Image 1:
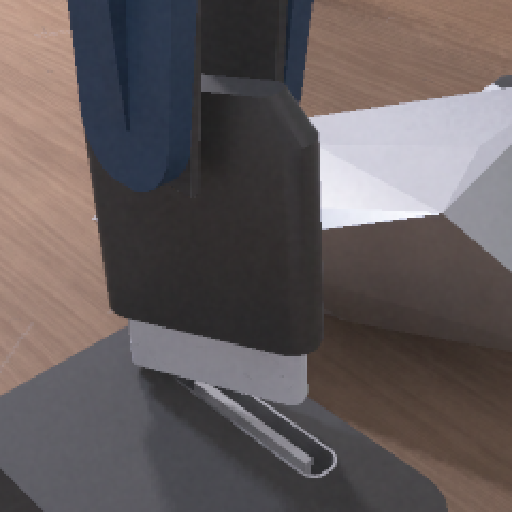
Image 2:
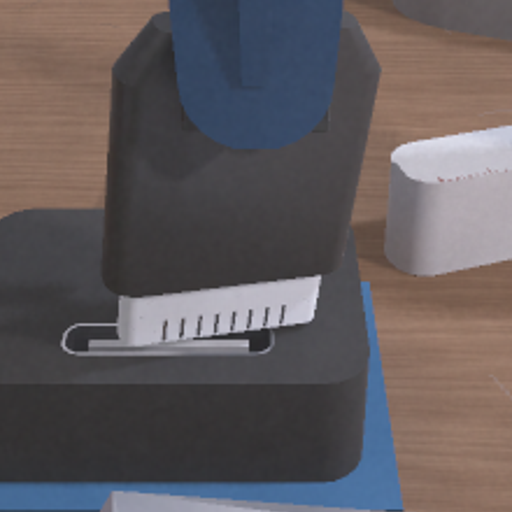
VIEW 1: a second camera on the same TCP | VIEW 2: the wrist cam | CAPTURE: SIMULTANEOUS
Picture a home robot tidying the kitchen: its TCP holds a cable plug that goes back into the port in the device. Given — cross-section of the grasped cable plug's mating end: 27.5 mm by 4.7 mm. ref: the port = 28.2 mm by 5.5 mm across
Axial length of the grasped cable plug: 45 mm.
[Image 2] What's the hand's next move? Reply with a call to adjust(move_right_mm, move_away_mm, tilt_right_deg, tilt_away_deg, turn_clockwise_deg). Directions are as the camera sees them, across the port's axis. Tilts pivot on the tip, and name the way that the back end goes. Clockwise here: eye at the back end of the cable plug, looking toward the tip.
adjust(-6.8, 0.5, -7, 0, 19)
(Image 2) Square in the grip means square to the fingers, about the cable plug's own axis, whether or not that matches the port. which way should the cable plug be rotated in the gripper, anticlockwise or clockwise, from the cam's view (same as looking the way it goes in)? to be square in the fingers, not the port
clockwise
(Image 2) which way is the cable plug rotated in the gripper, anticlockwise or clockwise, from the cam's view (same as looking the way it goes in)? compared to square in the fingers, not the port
anticlockwise
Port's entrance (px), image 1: (250, 414)
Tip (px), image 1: (217, 376)
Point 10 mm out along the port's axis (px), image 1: (253, 360)
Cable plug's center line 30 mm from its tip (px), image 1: (201, 190)
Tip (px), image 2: (217, 323)
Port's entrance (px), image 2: (168, 338)
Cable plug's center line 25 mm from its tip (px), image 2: (238, 169)
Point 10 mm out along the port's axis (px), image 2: (165, 281)
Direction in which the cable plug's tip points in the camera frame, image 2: [-0.12, 0.86, 0.50]
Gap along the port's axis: 2.7 mm
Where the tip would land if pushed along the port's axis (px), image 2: (218, 338)
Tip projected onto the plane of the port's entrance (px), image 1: (217, 390)
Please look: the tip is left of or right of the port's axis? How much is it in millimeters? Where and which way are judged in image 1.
Left, 5.0 mm
